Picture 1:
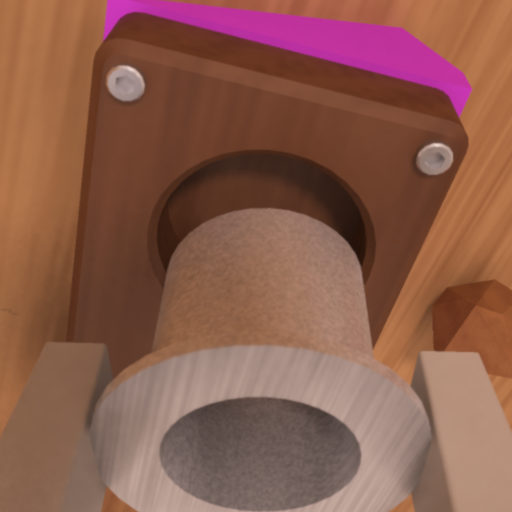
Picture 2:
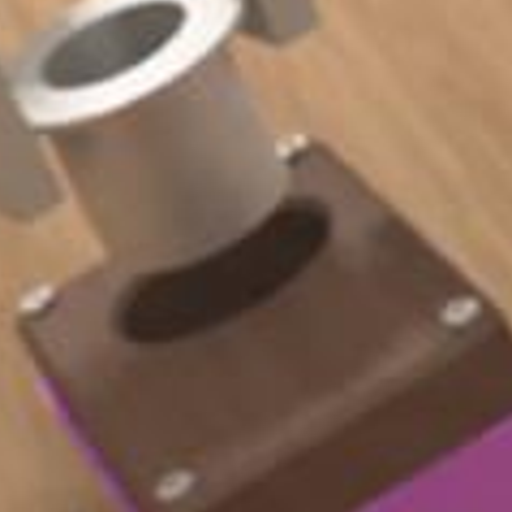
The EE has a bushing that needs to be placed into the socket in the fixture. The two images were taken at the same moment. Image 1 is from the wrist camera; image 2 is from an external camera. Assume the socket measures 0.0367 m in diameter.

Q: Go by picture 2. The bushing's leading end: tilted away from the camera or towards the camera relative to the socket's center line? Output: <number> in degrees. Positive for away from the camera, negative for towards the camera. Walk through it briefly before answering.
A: Leading end at [196, 212]
30 mm back along its center line: [117, 52]
If it were straight, that would be at [108, 52]
The difference has a component of 4.1 px towards the camera
At about 2.18 px/mm, that's 4.1 / 2.18 = 1.9 mm
Its back end leans asin(1.9 / 30) = 4° that way, so its leading end points away from the camera
Final answer: 4

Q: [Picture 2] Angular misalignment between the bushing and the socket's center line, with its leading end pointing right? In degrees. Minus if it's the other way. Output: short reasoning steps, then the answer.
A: Leading end at [196, 212]
30 mm back along its center line: [117, 52]
If it were straight, that would be at [108, 52]
The difference has a component of 8.2 px right
At about 6.54 px/mm, that's 8.2 / 6.54 = 1.3 mm
Its back end leans asin(1.3 / 30) = 2° that way, so its leading end points left
Final answer: -2

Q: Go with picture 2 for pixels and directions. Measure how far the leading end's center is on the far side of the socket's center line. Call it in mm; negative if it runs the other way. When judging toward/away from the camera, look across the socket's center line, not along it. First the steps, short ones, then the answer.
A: Picture 2: leading end at [196, 212], socket at [221, 268]
Picture 1: leading end at [264, 286], socket at [261, 252]
Let g be the gap along the axis, d the offset away from picture 2's camera, and s the offset to the right in picture 2
s ≈ 0.8 mm
In picture 2 it looks 9.5 mm out along the axis: 0.92 g + 0.38 d = 9.5
In picture 1 it looks 5.5 mm out along the axis: 0.59 g - 0.78 d + 0.21 s = 5.5
Solving: g = 10.0 mm, d = 0.7 mm
Final answer: 0.7
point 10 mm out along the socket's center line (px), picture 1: [258, 288]
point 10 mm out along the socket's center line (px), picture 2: [192, 216]
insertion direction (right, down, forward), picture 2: [0.46, 0.80, 0.38]
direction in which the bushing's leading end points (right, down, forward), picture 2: [0.41, 0.80, 0.43]
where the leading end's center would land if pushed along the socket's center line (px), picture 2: [225, 264]
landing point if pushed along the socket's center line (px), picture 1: [266, 250]
